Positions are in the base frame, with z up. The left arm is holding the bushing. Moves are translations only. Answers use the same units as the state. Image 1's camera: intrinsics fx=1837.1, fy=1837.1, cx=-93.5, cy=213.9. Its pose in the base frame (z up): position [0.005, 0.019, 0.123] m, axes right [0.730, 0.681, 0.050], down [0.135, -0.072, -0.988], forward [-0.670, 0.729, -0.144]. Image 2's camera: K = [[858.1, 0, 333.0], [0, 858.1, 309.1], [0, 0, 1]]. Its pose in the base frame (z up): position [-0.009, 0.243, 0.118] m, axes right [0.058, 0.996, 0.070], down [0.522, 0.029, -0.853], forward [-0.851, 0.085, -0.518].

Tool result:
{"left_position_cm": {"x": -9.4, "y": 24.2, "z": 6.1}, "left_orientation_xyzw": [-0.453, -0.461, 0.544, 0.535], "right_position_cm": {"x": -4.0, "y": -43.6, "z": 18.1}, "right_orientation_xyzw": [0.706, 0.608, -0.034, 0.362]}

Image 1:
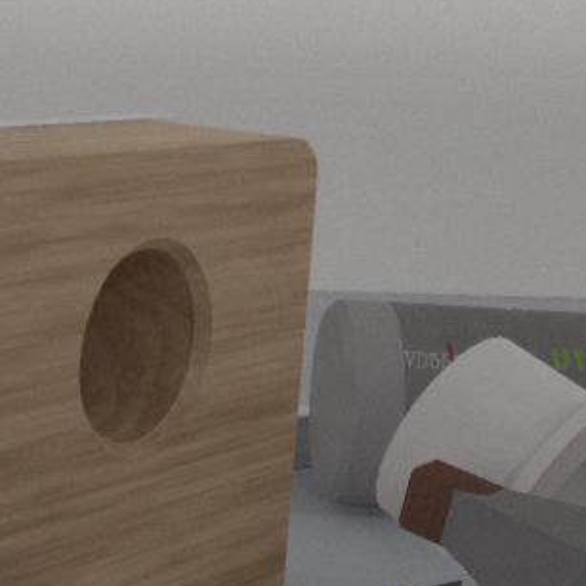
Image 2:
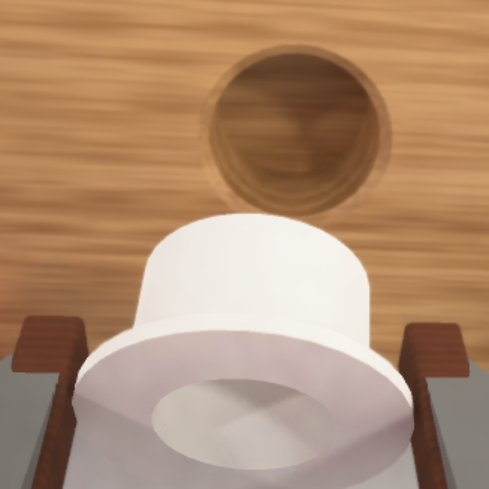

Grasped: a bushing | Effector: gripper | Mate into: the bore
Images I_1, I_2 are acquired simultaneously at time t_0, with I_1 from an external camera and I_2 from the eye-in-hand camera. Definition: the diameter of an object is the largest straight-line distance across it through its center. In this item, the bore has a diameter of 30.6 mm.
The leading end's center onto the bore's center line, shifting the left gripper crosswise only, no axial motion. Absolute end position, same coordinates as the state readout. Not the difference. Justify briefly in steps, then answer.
Now at {"x": -9.4, "y": 24.2, "z": 6.1}
Move by {"x": 0.0, "y": 0.6, "z": 0.0}
x: -9.4 + 0.0 = -9.4
y: 24.2 + 0.6 = 24.8
z: 6.1 + 0.0 = 6.1
Answer: {"x": -9.4, "y": 24.8, "z": 6.1}
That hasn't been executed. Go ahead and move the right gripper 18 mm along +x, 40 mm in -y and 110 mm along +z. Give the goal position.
{"x": -2.2, "y": -47.6, "z": 29.1}
